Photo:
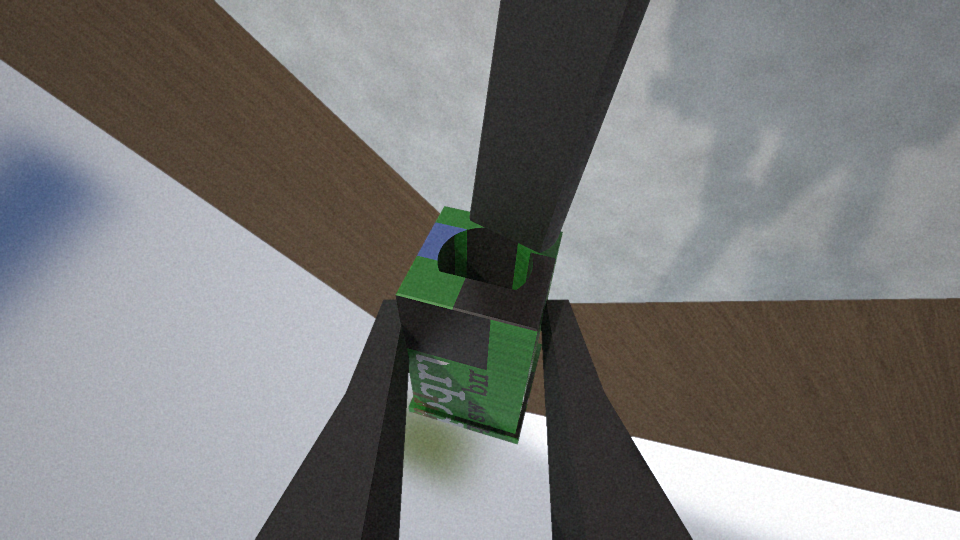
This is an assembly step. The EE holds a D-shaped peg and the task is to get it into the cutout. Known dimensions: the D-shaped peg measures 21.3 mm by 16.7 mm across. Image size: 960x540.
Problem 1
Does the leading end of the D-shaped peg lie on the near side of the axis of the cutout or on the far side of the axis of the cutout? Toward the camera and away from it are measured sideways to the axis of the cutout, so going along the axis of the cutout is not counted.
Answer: Far side

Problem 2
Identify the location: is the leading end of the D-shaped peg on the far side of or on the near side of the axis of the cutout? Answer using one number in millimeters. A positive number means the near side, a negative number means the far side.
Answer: -5.3

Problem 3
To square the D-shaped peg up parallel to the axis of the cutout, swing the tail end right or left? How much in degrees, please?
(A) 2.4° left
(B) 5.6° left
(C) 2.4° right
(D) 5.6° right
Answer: B

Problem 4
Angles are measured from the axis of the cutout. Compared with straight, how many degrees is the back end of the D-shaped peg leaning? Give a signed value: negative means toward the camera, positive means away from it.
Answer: -4.1°

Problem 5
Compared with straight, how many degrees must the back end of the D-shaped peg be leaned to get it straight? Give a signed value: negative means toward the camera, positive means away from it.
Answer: +4.1°

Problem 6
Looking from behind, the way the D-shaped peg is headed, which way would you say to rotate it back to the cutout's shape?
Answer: Counterclockwise.

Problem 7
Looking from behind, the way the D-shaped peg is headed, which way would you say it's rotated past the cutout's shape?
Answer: Clockwise.
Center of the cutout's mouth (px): [485, 260]
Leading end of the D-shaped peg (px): [514, 223]
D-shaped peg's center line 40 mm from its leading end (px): [558, 55]
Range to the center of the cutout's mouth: 10.8 cm
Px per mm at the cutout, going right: 4.2
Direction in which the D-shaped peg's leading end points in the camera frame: [-0.12, 0.60, 0.79]
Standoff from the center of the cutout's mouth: 7.5 mm
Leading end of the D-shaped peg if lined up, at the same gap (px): [486, 237]
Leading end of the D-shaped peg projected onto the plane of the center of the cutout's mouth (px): [511, 246]
